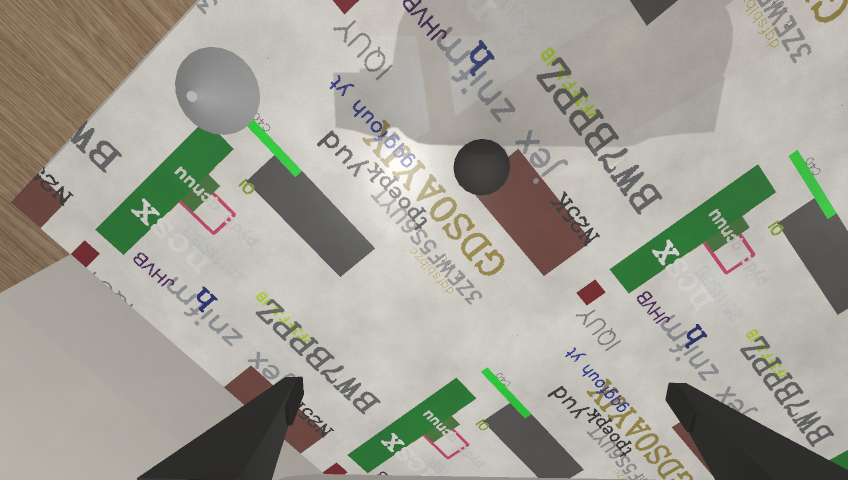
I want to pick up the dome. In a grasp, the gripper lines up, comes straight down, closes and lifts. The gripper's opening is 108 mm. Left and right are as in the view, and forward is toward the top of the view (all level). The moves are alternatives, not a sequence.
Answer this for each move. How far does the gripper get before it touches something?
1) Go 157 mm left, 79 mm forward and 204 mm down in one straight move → About 264 mm
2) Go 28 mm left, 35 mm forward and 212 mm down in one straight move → About 191 mm
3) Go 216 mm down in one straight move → About 200 mm
